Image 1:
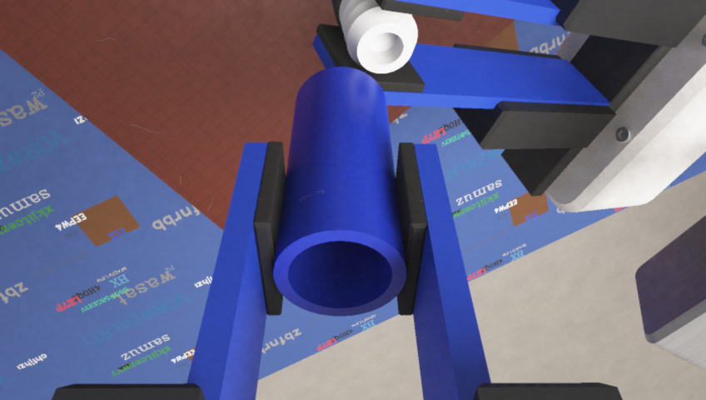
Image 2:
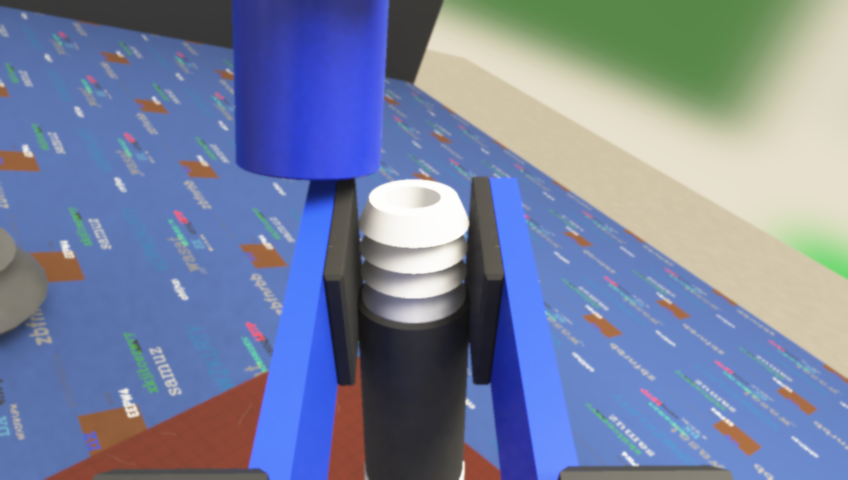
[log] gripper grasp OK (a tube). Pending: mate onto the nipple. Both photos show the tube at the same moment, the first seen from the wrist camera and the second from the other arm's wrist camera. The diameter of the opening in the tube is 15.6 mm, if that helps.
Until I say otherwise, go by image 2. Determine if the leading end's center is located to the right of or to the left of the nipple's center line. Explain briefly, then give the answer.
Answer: Leading end at (309, 164), nipple at (413, 197)
Gap along the axis ≈ 2.7 mm
Pushed straight on, it lands at (310, 182)
Its miss has a component of 102.0 px to the left
Scale that way ≈ 7.25 px/mm
Offset = 102.0 / 7.25 = 14.1 mm
=> Left
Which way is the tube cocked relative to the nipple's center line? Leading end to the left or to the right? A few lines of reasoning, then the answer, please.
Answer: Leading end at (309, 164)
20 mm back along its center line: (311, 14)
If it were straight, that would be at (296, 14)
The difference has a component of 13.1 px to the right
At about 7.91 px/mm, that's 13.1 / 7.91 = 1.7 mm
Its rear end leans asin(1.7 / 20) = 5° that way, so its leading end points to the left
=> Left
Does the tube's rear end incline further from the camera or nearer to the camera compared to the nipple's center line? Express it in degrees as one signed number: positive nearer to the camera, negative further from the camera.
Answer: -9
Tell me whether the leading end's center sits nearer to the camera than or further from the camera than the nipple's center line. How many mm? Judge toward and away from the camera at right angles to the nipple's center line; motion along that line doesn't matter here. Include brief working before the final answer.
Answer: Image 2: leading end at (309, 164), nipple at (413, 197)
Image 1: leading end at (341, 107), nipple at (385, 49)
Let g be the gap along the axis, d the offset away from image 2's camera, and s the offset to the right in image 2
s ≈ -14.1 mm
In image 2 it looks 4.5 mm out along the axis: 0.92 g + 0.4 d + 0.04 s = 4.5
In image 1 it looks -13.2 mm across the axis (right is positive): -0.83 d + 0.56 s = -13.2
Solving: g = 2.7 mm, d = 6.4 mm
=> 6.4 mm further
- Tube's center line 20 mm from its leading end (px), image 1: (340, 164)
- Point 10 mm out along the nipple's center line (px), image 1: (395, 77)
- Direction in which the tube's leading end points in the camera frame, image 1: [-0.01, -0.66, 0.75]
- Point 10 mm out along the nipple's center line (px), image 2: (413, 125)
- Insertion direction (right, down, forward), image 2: [0.00, 0.89, 0.46]
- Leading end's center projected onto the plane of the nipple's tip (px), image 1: (339, 100)
